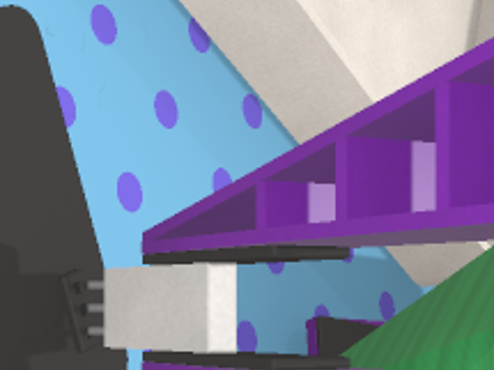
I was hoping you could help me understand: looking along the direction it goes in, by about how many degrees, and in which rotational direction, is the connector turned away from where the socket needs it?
17.3° clockwise
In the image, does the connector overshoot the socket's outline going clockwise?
Yes.
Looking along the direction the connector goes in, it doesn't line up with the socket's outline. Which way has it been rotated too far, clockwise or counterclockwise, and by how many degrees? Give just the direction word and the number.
clockwise 17.3
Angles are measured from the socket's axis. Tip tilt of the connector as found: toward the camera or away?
As found, the tip is tilted 20.6° away from the camera.
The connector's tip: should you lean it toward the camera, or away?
toward
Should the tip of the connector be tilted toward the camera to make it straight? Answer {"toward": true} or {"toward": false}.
{"toward": true}
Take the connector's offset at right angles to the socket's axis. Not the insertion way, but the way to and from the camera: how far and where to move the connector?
1 mm closer to the camera
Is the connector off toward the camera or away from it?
away
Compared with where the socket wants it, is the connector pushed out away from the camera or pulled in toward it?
Pushed out
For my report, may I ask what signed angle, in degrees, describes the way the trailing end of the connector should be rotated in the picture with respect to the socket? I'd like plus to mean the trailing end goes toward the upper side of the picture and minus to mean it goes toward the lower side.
+4.2°
